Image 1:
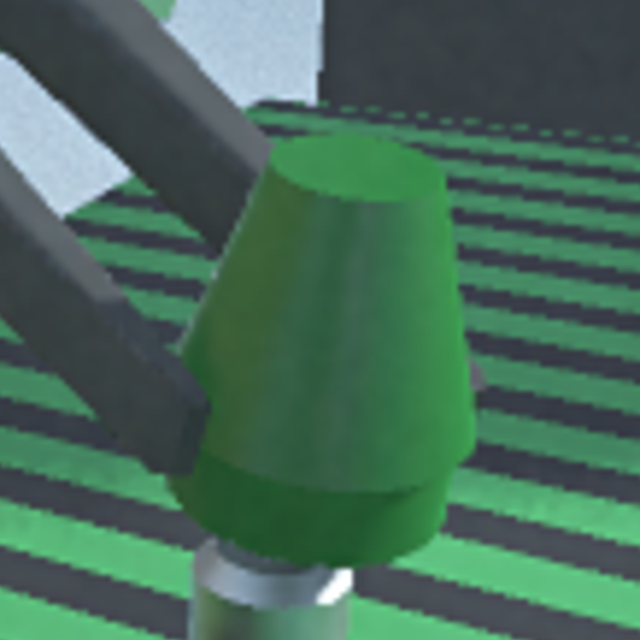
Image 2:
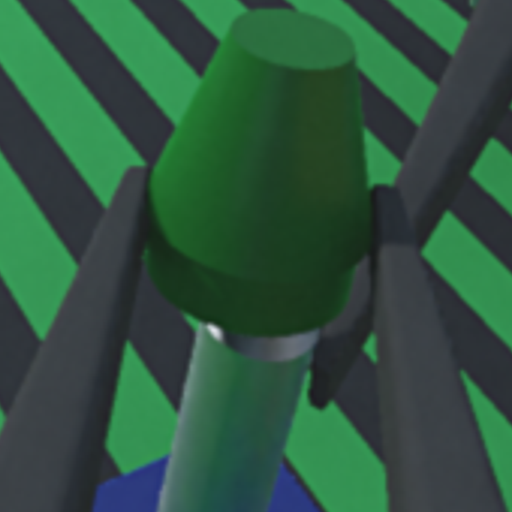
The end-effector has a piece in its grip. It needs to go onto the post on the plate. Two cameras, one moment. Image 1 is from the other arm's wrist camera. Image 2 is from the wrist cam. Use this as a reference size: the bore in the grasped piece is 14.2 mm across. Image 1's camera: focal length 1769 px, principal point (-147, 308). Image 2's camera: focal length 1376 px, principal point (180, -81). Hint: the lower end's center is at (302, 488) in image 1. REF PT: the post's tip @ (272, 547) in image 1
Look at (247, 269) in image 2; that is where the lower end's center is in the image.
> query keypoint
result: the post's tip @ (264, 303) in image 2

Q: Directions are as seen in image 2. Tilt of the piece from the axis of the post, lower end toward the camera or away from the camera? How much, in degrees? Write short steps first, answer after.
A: If it were straight, the piece would be seen about 47° from end-on
It's seen about 54° from end-on
Its tail end leans 54 - 47 = 7° away from the camera, so its lower end points toward the camera
=> 7° toward
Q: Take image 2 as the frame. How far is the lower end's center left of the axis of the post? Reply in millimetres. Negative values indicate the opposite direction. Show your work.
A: Lower end at (247, 269), post at (264, 303)
Gap along the axis ≈ 4.9 mm
Pushed straight on, it lands at (239, 301)
Its miss has a component of 24.8 px left
Scale that way ≈ 8.64 px/mm
Offset = 24.8 / 8.64 = 2.9 mm
=> 2.9
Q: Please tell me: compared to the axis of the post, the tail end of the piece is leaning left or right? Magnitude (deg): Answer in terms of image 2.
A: 2° left
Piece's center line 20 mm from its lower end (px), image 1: (336, 281)
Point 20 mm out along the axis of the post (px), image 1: (283, 333)
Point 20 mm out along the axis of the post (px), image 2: (298, 171)
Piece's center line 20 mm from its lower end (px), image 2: (276, 120)
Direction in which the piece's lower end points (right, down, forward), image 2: [-0.14, 0.91, 0.38]
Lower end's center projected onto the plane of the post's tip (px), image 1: (299, 539)
